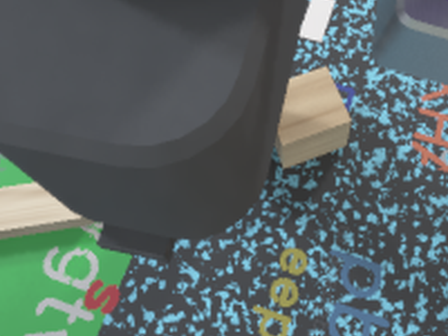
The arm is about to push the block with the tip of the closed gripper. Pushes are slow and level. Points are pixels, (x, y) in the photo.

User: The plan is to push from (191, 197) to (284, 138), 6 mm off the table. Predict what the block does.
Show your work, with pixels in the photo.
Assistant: In the photo, it goes mostly right.
The center of mass is at (305, 118). Projected to the push's height, it's at (304, 126).
The push's line passes through the center of mass.
Pushing right, through the center of mass, slides it with almost no turn.
Answer: It slides along with almost no turn.
